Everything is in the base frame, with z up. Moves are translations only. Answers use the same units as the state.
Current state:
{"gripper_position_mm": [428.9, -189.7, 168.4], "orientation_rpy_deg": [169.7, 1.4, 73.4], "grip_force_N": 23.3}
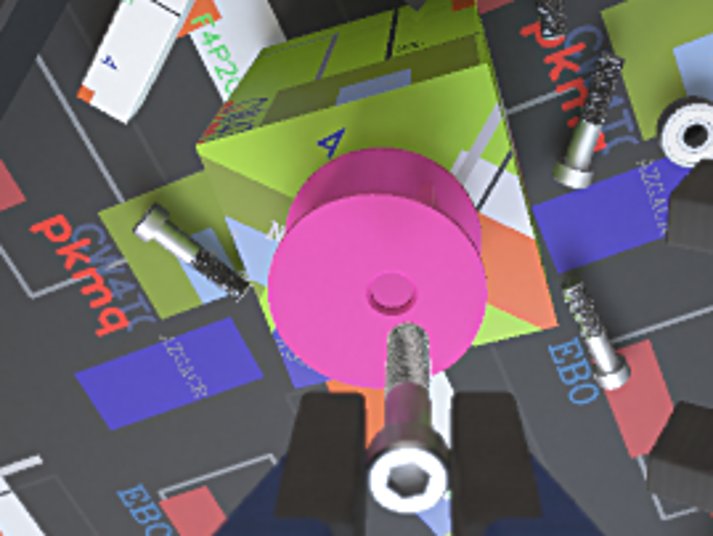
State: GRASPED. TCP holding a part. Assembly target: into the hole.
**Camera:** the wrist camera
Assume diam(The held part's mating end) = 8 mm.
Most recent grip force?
23.3 N

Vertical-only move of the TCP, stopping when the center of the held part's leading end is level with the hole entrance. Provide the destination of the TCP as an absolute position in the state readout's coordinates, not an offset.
[428.9, -189.7, 150.6]

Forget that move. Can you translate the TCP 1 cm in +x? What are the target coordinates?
[438.9, -189.7, 168.4]
